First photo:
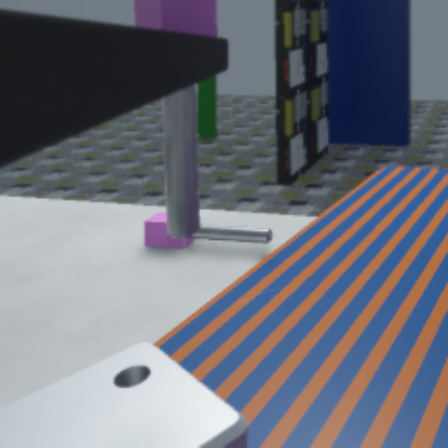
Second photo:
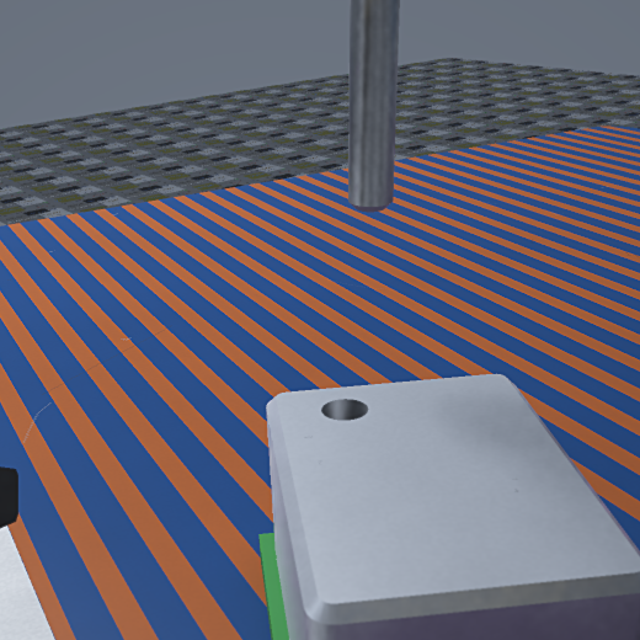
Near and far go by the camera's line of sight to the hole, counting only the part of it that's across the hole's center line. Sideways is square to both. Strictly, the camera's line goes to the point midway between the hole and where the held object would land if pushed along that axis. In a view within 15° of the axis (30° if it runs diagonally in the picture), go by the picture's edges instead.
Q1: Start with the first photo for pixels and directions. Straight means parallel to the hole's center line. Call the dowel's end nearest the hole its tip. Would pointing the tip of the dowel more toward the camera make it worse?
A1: No
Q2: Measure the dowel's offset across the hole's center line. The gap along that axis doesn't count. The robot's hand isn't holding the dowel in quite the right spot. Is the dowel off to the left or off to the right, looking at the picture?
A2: It's off to the right.
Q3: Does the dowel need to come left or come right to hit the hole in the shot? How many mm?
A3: Left, 10.8 mm
